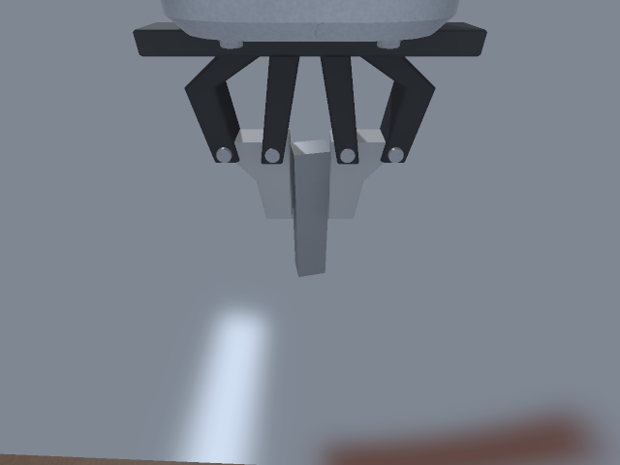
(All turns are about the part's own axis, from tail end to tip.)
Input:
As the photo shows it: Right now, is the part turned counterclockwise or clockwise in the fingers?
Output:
counterclockwise
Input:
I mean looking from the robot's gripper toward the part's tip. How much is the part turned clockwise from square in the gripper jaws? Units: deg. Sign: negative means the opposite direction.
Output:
-12
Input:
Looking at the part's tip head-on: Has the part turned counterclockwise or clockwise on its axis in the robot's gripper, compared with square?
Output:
clockwise
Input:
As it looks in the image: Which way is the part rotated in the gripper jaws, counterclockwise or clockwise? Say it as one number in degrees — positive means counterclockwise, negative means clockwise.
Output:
12
